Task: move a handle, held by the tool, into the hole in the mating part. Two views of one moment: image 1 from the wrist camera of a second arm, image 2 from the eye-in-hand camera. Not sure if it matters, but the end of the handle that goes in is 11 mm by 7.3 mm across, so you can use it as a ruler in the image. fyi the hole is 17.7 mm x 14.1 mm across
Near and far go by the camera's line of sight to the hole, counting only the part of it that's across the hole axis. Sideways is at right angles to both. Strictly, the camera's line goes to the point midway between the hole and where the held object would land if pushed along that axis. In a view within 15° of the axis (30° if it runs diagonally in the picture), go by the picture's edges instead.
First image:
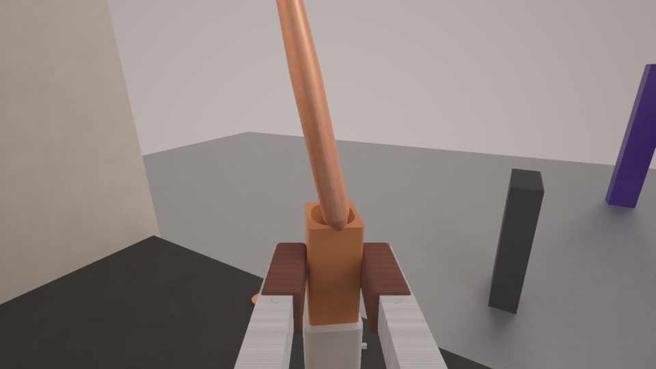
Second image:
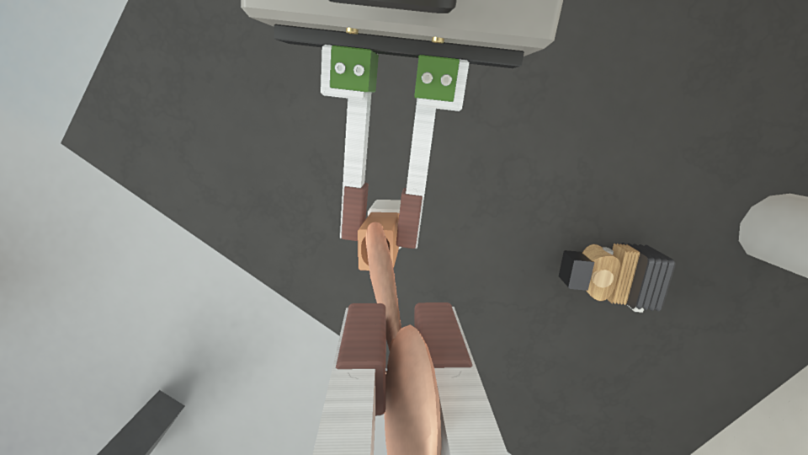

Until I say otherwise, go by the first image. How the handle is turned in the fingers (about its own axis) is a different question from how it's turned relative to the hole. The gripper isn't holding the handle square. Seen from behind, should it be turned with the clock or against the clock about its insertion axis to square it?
It should be turned against the clock.

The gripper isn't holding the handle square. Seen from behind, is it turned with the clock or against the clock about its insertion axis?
It's turned with the clock.

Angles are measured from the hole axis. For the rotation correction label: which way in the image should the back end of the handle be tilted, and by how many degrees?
Right, 13°

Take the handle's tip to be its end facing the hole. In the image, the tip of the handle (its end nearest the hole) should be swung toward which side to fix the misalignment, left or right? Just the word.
left

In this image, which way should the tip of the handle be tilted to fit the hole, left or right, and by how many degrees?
Left, 13 degrees

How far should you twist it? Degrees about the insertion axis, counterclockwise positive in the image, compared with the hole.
+15

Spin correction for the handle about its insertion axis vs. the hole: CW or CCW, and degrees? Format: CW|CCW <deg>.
CCW 15

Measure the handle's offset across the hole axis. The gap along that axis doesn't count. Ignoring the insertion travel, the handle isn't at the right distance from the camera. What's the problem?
It's too close to the camera.

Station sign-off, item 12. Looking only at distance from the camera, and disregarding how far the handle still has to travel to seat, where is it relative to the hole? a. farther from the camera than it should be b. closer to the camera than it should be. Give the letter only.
b

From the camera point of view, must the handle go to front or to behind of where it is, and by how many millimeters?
To behind, 10 mm

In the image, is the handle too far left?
No

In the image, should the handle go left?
Yes

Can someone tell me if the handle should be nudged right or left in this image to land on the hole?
It should be nudged left.

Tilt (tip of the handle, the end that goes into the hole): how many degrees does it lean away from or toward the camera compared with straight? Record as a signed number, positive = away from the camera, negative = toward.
-2°

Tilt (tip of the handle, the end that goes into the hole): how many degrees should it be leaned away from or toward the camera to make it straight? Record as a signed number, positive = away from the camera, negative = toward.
2°

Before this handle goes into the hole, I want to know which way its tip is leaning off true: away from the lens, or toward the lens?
Toward the lens
